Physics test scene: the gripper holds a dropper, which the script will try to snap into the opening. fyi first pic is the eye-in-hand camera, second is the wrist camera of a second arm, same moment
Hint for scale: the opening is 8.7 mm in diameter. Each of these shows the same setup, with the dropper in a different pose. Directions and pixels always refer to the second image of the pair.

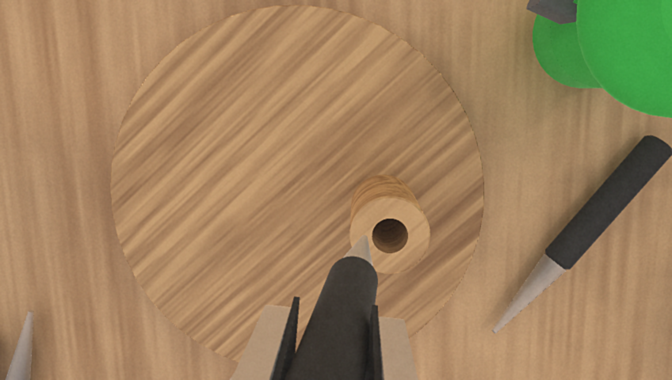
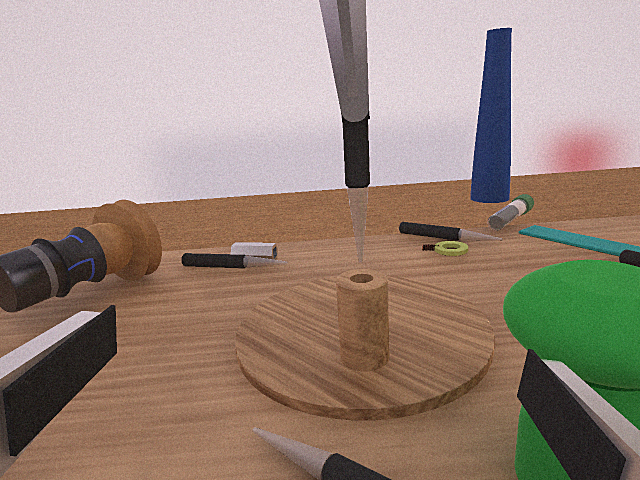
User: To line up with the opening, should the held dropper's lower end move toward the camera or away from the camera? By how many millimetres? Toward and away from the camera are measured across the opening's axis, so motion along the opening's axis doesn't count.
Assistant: 6.2 mm toward
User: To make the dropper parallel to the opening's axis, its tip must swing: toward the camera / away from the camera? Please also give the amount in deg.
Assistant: 5° away
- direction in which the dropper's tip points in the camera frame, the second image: [0.06, 0.97, 0.23]

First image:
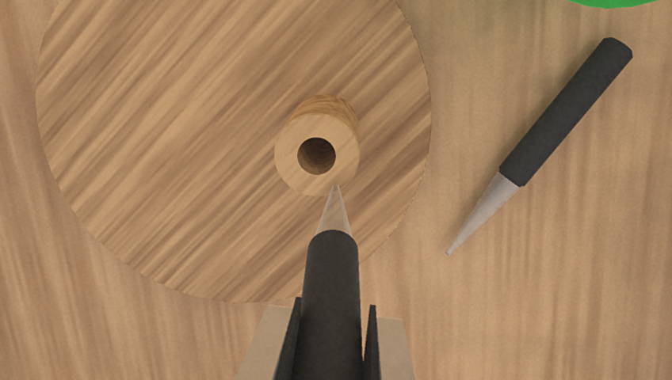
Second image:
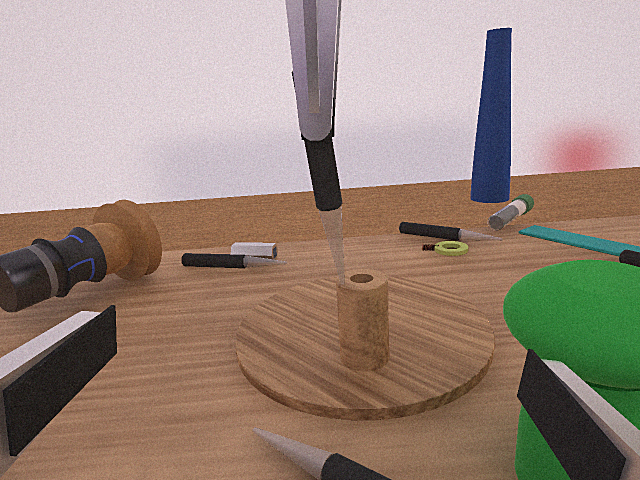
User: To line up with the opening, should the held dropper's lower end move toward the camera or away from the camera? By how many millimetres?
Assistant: 4.6 mm away
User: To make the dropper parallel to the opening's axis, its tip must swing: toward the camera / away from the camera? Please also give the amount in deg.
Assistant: 1° toward
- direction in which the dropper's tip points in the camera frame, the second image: [0.17, 0.93, 0.33]

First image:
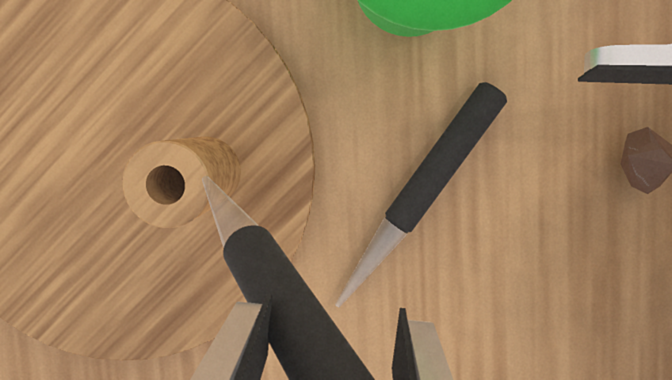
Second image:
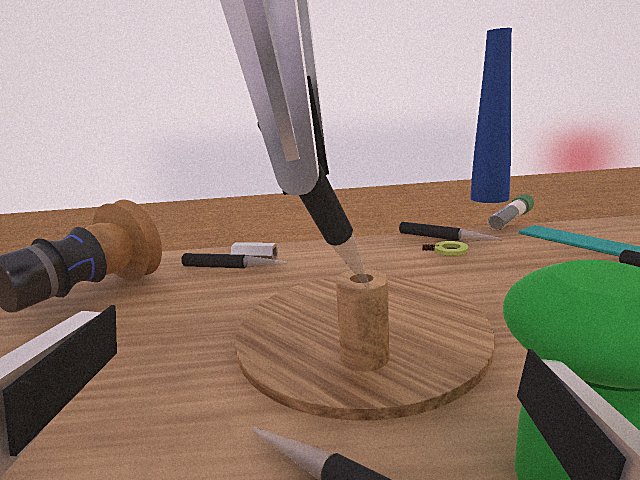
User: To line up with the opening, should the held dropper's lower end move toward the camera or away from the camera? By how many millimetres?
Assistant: 8.9 mm away
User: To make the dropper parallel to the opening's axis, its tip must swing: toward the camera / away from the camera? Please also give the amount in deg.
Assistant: 31° toward
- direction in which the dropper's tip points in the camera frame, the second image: [0.37, 0.62, 0.69]

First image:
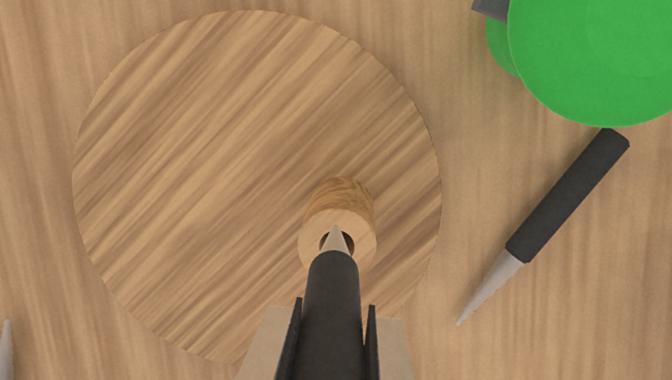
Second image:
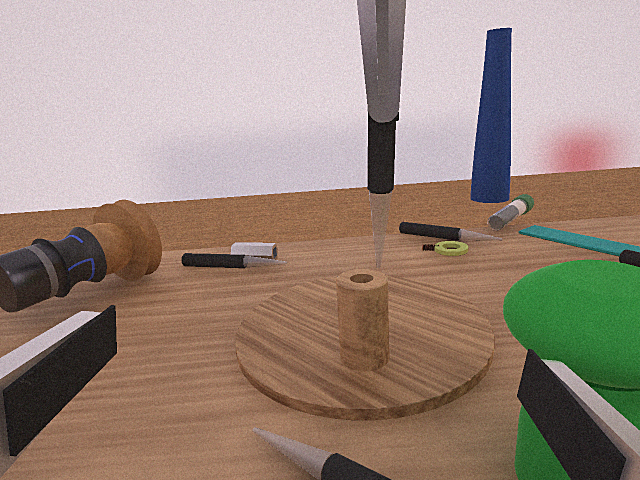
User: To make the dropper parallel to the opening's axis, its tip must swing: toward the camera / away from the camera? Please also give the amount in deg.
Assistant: 2° toward
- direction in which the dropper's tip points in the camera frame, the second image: [0.02, 0.94, 0.34]

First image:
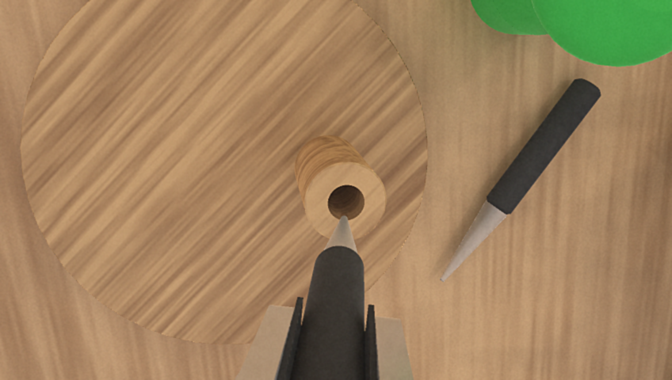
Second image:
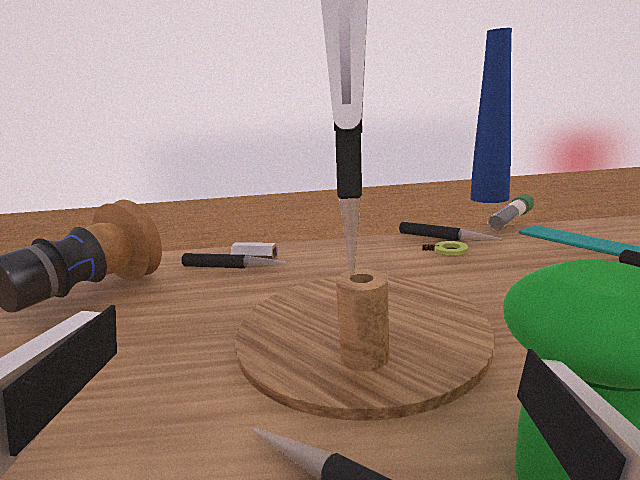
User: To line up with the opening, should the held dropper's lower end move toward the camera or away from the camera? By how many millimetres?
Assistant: 0.4 mm toward
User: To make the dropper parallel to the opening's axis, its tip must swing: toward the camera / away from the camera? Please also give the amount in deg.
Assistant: 11° away
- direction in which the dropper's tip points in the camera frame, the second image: [0.04, 0.99, 0.13]
